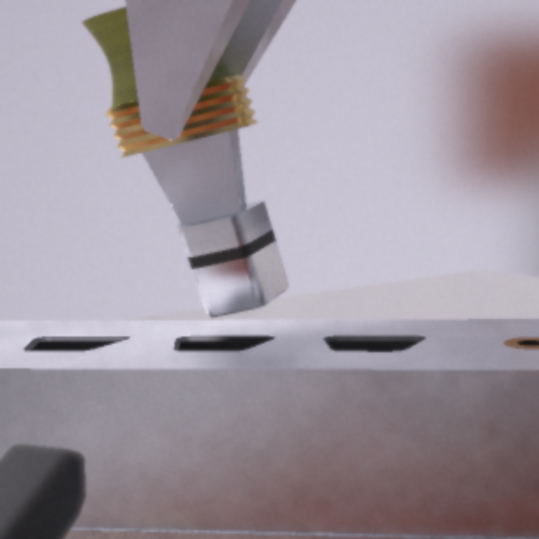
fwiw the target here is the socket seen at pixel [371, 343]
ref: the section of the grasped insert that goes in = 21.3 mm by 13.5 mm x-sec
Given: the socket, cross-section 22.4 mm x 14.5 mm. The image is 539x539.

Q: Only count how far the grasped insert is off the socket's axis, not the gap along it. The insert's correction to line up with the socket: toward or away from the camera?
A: Toward

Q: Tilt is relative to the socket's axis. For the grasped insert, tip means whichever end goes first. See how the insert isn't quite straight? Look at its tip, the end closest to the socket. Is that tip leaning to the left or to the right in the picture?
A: Right

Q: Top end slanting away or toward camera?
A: toward

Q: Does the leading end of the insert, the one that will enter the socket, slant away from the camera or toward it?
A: away

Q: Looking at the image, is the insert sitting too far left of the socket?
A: Yes

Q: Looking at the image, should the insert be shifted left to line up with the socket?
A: No

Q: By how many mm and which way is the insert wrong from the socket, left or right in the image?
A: 29 mm left
